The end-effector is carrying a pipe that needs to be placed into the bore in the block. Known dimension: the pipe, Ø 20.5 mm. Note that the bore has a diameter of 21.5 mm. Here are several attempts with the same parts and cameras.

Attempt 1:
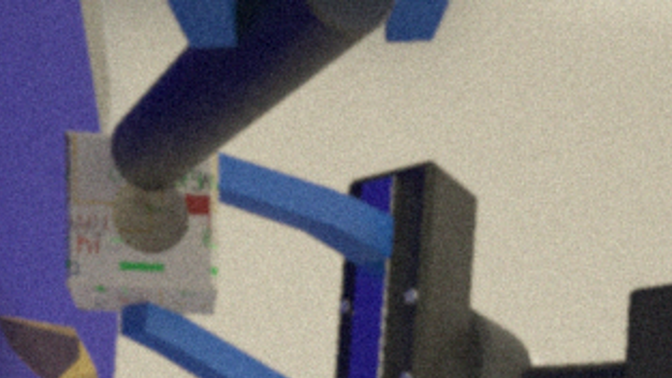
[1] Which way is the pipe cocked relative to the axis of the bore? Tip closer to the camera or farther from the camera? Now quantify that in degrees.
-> farther, 5°
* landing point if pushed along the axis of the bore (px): (149, 169)

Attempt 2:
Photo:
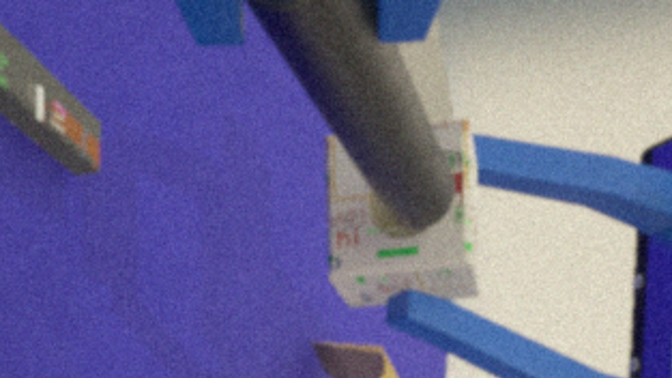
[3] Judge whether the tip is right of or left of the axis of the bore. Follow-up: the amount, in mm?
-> right, 5 mm
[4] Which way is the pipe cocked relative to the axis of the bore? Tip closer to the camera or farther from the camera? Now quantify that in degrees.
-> closer, 2°
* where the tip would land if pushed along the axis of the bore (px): (423, 207)

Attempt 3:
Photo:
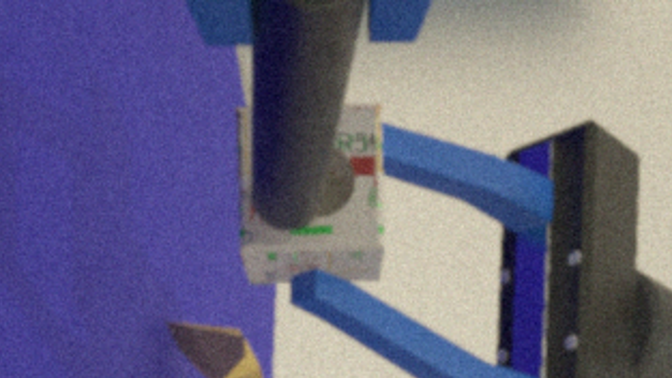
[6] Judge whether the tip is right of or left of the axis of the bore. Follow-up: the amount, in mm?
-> left, 9 mm
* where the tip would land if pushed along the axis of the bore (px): (289, 207)

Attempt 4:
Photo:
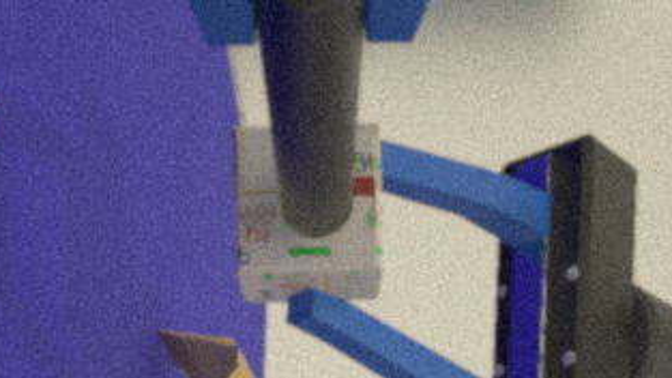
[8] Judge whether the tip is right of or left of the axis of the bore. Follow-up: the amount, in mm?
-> 0 mm
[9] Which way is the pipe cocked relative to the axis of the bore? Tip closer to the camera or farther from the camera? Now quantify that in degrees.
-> 0°
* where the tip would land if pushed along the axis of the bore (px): (315, 200)

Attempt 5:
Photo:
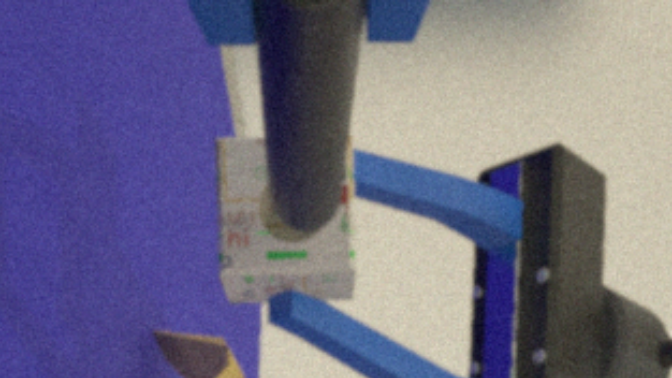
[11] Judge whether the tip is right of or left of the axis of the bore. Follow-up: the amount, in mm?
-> right, 4 mm
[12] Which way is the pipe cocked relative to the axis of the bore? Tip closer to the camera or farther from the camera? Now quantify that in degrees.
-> 0°
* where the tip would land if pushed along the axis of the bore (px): (306, 224)

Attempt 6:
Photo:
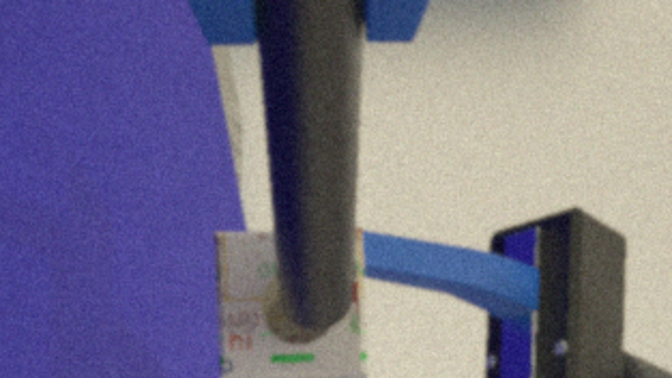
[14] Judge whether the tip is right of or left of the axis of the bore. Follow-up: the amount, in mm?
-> right, 5 mm
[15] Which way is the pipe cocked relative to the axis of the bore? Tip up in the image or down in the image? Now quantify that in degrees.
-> down, 20°
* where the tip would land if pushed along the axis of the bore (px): (316, 305)

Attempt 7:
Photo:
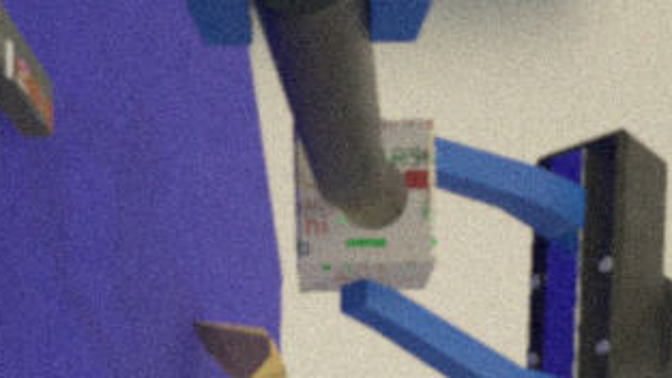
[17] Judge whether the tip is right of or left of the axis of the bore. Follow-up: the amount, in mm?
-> left, 7 mm
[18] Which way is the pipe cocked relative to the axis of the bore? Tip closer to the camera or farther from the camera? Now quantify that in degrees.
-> farther, 4°
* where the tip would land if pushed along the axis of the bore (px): (348, 195)

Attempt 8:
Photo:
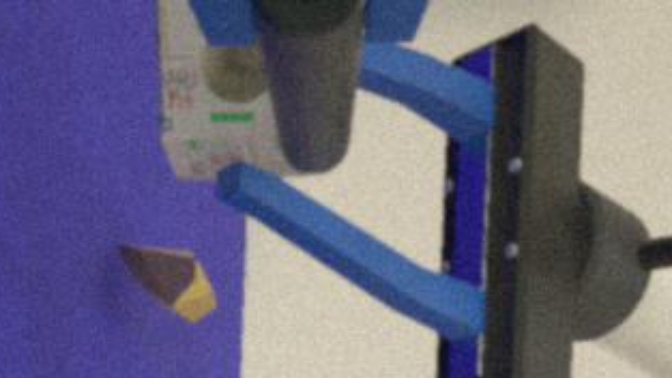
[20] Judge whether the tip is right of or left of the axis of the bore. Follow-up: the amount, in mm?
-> right, 19 mm
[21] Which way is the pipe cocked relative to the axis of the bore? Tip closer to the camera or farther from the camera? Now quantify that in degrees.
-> farther, 8°
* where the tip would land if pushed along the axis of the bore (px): (314, 149)
